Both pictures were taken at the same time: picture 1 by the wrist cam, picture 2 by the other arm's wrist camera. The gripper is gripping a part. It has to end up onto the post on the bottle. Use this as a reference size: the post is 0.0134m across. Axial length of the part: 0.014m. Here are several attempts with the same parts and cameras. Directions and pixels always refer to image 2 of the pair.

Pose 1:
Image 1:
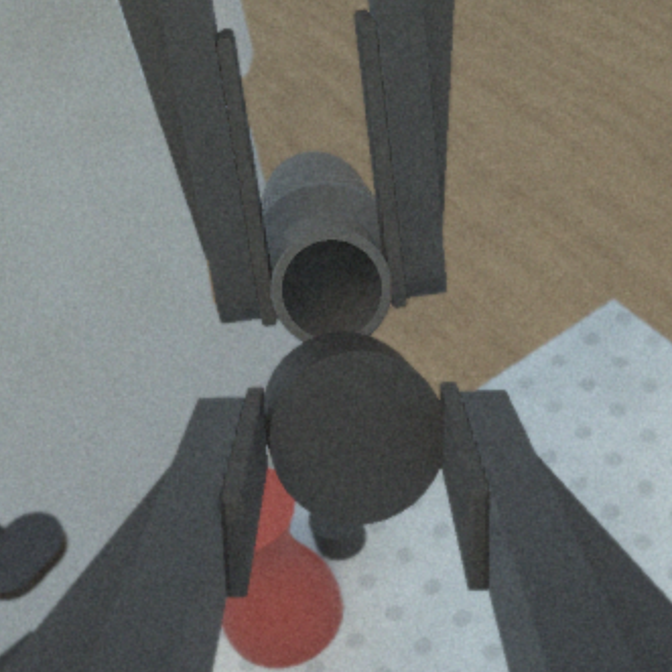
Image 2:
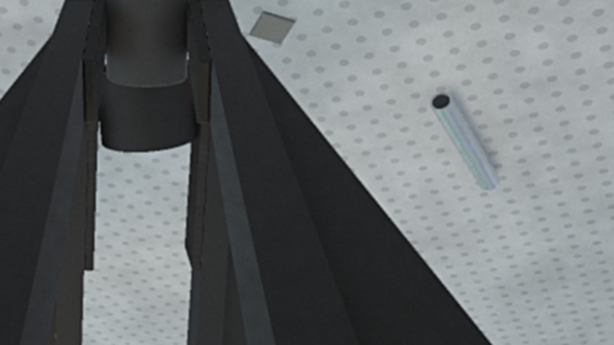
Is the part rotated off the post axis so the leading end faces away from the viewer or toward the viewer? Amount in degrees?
away, 2°
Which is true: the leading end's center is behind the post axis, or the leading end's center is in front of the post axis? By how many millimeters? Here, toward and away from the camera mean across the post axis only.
behind, 13.5 mm
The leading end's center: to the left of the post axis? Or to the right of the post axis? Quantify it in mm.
left, 0.7 mm
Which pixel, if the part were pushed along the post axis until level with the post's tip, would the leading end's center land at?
(142, 60)
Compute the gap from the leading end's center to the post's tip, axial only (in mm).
1.0 mm

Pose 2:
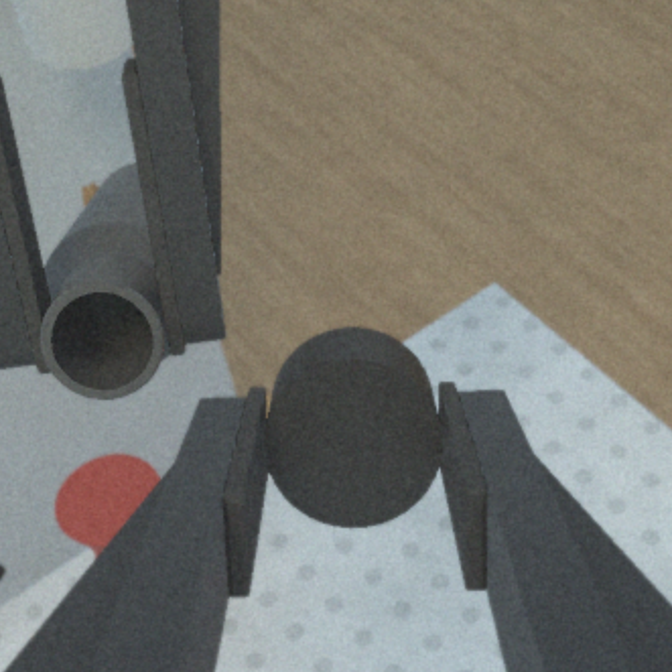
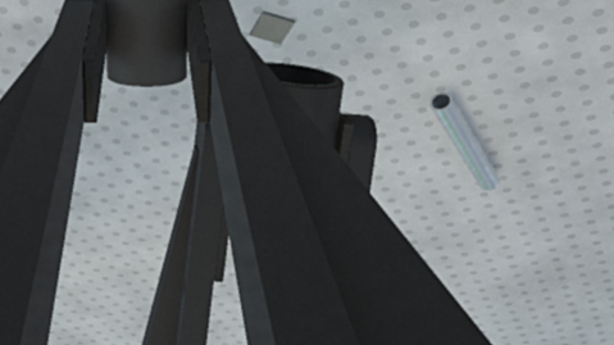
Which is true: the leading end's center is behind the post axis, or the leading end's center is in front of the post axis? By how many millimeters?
behind, 13.0 mm
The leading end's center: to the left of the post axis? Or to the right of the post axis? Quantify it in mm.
right, 25.0 mm
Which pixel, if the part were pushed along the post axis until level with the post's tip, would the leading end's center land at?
(293, 63)
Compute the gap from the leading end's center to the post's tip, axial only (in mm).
1.9 mm

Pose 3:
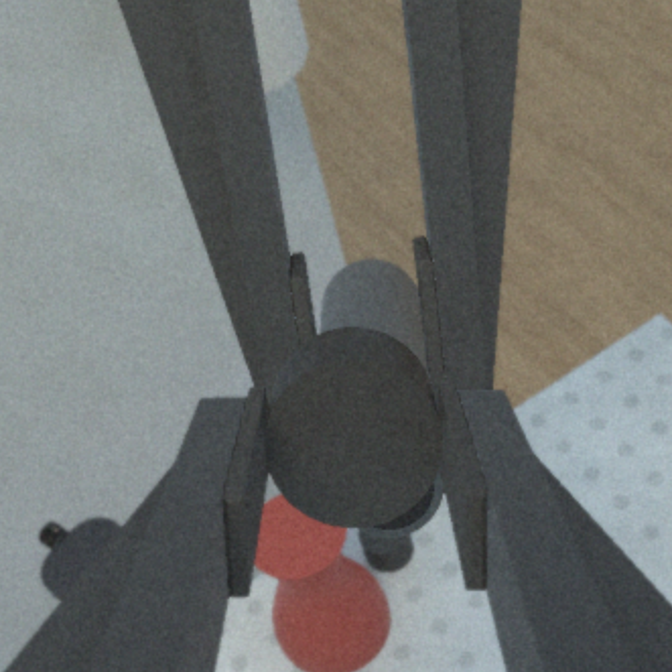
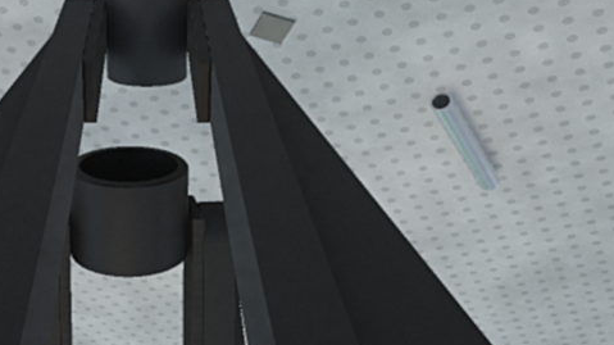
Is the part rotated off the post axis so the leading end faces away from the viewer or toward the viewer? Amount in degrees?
0°
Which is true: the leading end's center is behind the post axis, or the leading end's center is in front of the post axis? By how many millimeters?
in front, 14.3 mm
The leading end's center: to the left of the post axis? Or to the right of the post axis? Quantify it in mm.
left, 2.9 mm
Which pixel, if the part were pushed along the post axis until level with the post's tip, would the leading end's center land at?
(128, 100)
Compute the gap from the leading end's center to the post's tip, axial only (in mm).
10.0 mm

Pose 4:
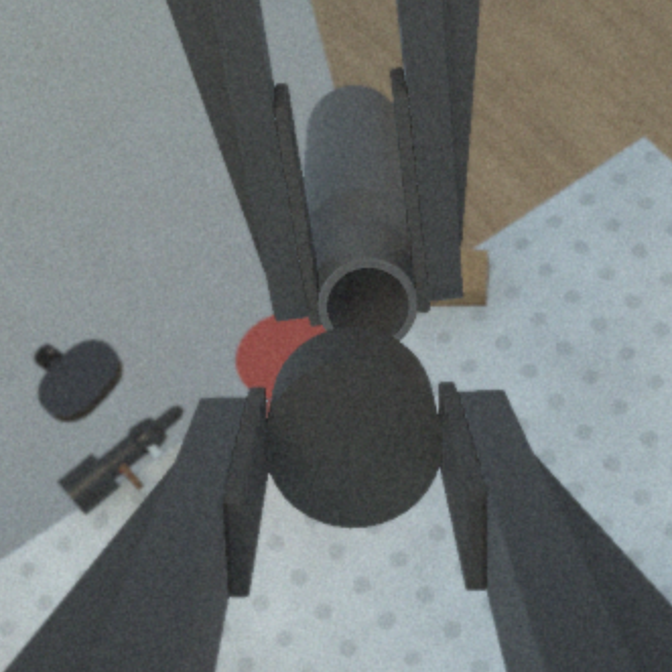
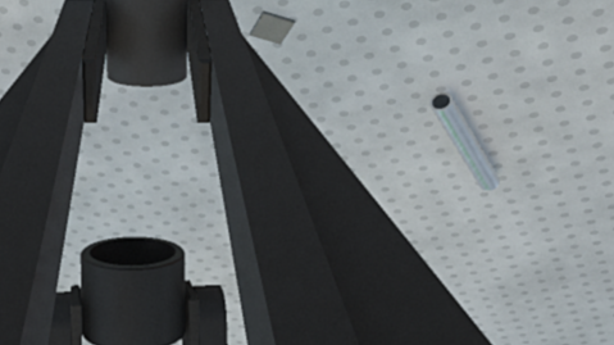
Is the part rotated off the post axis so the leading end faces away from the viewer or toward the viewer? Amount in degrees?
away, 8°
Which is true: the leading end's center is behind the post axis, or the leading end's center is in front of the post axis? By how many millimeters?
in front, 0.4 mm
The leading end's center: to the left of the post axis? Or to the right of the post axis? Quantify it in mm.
left, 2.5 mm
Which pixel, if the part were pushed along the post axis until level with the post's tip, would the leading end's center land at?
(131, 78)
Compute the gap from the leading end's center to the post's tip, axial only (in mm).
30.7 mm
